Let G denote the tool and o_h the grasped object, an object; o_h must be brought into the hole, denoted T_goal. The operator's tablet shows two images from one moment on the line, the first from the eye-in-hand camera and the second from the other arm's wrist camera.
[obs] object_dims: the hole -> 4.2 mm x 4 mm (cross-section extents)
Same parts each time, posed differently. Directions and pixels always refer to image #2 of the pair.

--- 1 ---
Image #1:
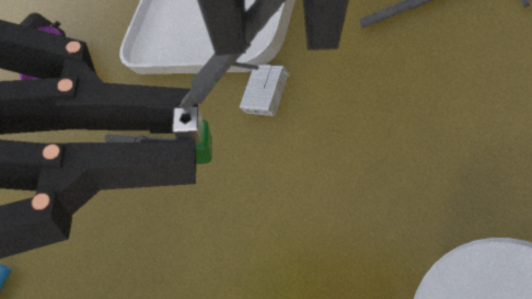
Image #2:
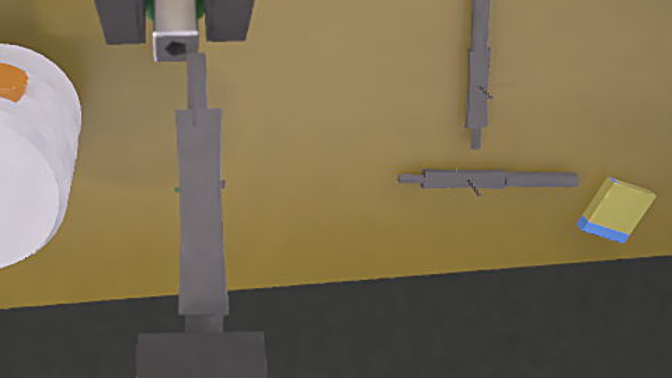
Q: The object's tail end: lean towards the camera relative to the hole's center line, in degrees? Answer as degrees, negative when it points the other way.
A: -30
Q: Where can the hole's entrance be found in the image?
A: x=176, y=48
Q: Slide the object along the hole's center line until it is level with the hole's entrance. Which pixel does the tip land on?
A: x=196, y=47

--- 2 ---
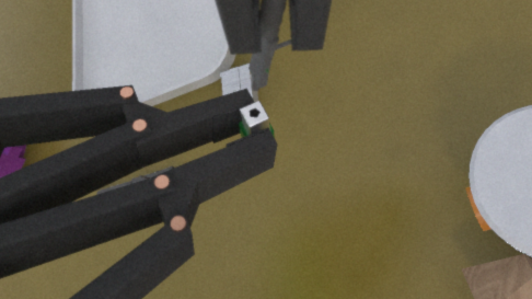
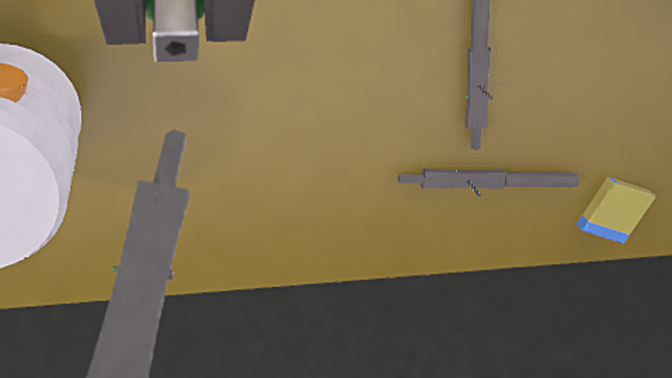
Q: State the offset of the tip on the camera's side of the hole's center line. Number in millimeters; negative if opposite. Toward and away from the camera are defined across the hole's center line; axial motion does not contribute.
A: -1.5
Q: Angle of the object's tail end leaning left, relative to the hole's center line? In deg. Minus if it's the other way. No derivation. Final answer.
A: 13
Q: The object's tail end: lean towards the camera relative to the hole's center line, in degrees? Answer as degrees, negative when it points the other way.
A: -3
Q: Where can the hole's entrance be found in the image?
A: x=176, y=48
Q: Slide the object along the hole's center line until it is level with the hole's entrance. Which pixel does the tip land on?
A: x=174, y=54

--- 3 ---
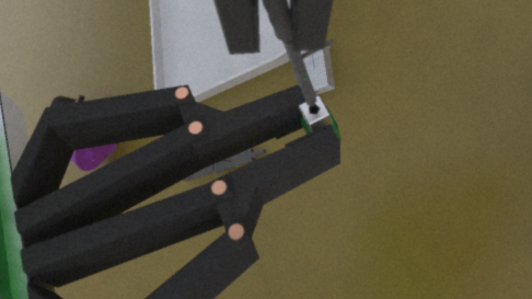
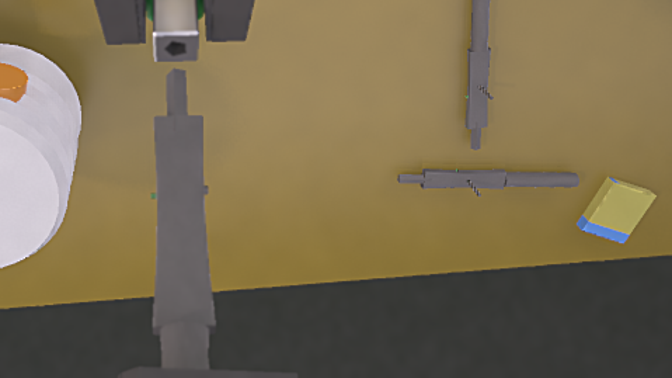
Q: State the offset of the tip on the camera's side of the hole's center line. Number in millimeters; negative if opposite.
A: 0.0
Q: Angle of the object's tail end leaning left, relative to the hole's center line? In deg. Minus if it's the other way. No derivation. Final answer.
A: 0
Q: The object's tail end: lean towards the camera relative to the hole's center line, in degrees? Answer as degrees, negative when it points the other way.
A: 0
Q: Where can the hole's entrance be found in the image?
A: x=176, y=48
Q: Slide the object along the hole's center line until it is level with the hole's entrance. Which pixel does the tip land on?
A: x=176, y=48

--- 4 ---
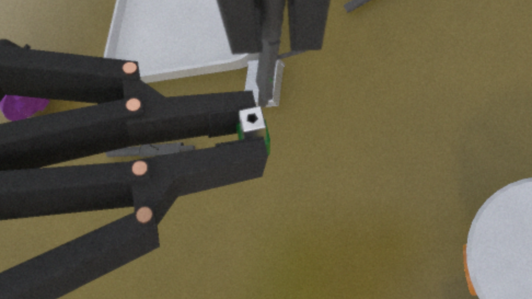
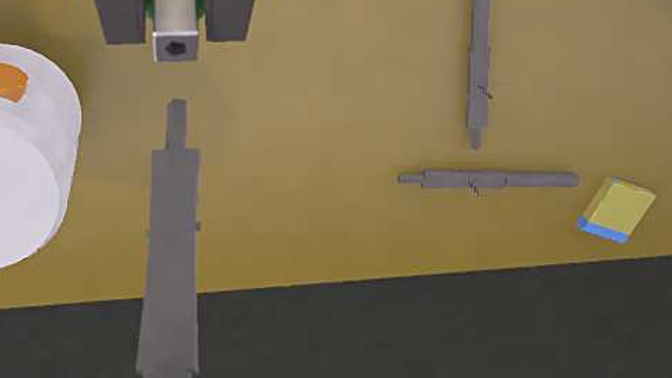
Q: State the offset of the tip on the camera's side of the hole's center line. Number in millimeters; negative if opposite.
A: -3.8
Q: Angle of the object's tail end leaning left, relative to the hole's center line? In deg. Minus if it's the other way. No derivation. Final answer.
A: 3
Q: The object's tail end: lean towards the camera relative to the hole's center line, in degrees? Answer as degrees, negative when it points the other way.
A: -3
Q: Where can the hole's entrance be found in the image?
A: x=176, y=48
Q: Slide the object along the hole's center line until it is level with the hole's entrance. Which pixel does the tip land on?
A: x=176, y=62

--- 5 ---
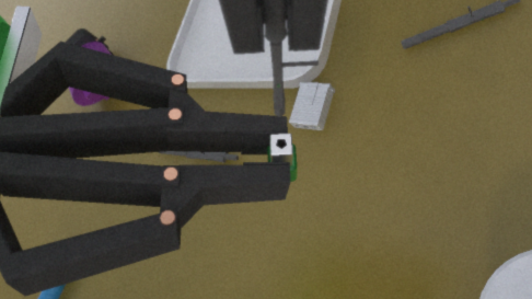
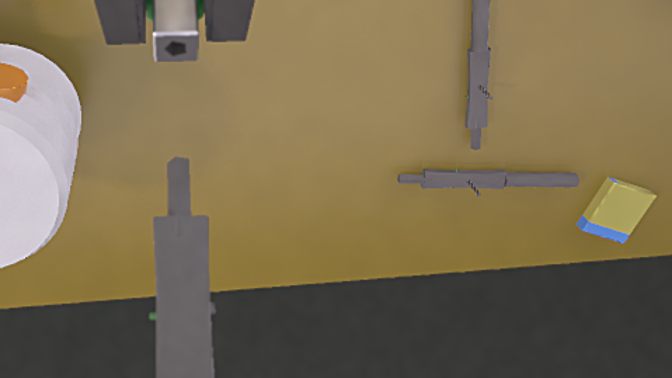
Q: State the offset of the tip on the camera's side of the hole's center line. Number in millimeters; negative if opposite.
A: 0.0
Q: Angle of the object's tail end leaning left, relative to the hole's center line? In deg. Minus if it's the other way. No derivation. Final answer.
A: 0
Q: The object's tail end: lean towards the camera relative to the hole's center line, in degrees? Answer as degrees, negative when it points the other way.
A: 0
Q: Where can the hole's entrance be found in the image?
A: x=176, y=48
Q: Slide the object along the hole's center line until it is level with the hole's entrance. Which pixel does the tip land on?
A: x=176, y=48
